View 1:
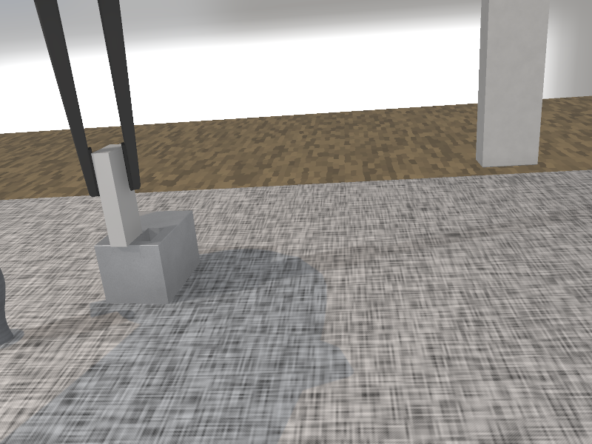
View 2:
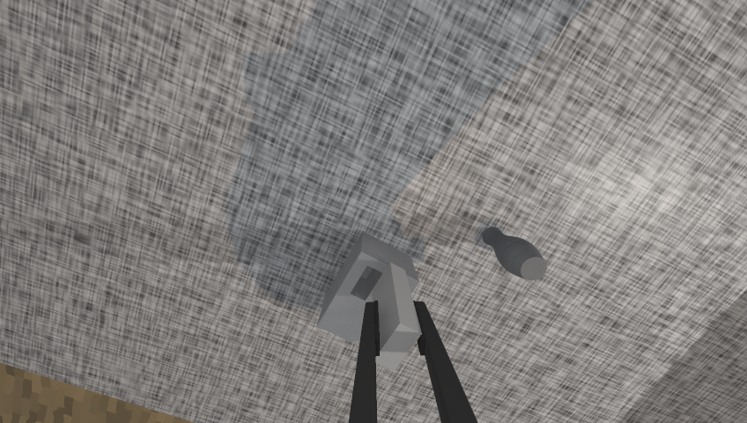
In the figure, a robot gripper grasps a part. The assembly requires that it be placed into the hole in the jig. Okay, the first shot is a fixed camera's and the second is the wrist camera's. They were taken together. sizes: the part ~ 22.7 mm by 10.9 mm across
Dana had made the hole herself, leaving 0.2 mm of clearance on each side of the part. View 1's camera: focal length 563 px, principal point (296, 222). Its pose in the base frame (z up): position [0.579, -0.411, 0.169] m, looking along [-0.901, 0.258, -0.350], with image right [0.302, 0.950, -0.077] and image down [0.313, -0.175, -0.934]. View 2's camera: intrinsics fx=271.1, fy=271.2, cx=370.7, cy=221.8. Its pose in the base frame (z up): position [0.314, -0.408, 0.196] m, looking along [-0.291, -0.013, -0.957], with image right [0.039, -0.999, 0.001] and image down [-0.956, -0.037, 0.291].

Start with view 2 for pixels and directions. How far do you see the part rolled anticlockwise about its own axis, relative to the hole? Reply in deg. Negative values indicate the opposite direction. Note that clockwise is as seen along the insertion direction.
-0.5
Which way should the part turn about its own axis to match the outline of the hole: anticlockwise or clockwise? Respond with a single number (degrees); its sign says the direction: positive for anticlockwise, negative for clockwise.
0.5
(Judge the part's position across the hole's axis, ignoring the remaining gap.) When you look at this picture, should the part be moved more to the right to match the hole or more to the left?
left
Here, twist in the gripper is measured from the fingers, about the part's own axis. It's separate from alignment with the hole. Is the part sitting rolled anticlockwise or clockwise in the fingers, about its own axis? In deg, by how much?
30.5° clockwise
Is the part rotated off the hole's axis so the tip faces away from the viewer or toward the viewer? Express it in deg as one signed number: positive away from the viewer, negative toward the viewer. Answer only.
0.0
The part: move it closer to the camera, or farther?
Farther
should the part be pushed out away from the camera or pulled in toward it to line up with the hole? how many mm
pushed out away from the camera, 1.9 mm
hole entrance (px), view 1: (149, 234)
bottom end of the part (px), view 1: (126, 239)
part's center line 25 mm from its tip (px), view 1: (119, 202)
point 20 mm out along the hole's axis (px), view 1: (143, 205)
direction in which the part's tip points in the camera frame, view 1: [0.08, 0.93, 0.35]
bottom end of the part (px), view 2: (388, 280)
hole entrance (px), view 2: (366, 283)
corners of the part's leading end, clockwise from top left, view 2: (390, 262), (405, 269), (386, 297), (372, 290)
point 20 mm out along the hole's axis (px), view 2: (365, 301)
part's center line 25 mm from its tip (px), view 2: (391, 302)
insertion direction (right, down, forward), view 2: [0.00, -0.29, 0.96]
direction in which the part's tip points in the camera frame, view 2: [0.00, -0.29, 0.96]
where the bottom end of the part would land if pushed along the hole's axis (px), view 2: (388, 279)
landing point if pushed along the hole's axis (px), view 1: (127, 240)
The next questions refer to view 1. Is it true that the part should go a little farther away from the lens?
Yes
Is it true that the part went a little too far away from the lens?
No
